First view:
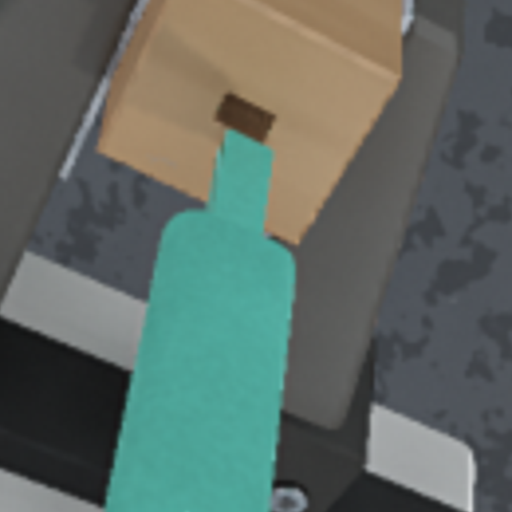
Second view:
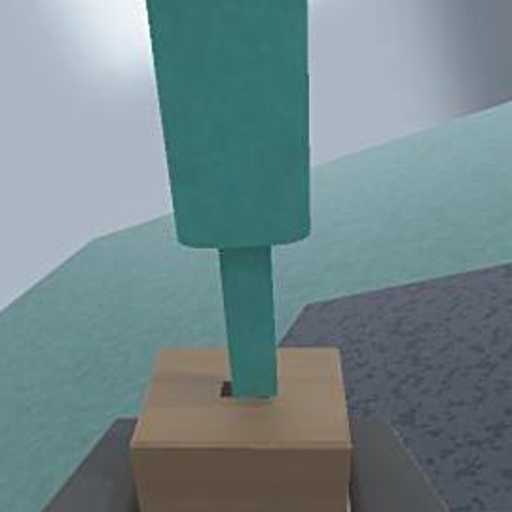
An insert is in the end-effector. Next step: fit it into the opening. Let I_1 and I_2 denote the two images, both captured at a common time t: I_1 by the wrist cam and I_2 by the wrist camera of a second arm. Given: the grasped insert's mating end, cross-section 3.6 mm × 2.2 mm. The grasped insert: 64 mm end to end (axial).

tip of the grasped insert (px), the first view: (245, 151)
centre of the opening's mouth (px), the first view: (244, 118)
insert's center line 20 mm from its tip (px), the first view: (217, 326)
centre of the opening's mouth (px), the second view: (245, 389)
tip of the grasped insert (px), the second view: (255, 390)
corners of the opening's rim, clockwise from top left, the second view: (223, 381), (268, 381), (268, 397), (220, 397)
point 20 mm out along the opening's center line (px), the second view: (234, 130)
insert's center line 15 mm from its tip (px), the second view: (241, 200)
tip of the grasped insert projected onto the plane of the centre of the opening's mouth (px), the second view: (255, 400)
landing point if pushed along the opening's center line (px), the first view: (246, 143)
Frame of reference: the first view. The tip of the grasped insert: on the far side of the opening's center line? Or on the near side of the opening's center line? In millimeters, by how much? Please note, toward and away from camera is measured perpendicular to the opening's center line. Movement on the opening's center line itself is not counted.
2 mm to the far side
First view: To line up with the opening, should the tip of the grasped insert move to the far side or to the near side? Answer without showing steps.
near side
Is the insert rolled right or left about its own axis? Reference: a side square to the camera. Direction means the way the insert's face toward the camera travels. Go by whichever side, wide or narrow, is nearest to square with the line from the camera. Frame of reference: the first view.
right
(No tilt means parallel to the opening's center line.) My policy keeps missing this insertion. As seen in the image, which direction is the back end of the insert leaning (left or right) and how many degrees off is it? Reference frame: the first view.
Left, 2 degrees
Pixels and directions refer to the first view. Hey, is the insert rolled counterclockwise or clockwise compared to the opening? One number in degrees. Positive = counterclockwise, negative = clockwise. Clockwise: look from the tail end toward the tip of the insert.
2
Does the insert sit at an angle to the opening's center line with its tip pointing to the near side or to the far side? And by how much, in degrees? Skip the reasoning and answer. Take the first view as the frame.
1 deg to the far side
